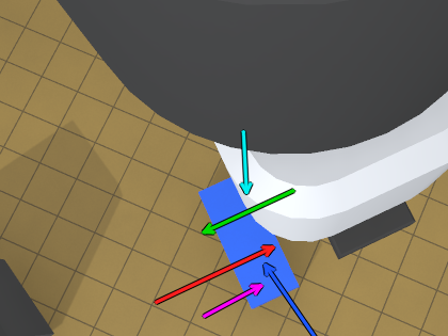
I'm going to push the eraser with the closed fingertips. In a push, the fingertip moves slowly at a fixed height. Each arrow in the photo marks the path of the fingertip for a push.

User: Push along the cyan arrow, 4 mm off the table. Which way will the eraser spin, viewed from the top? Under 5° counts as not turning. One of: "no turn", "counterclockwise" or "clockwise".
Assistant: no turn
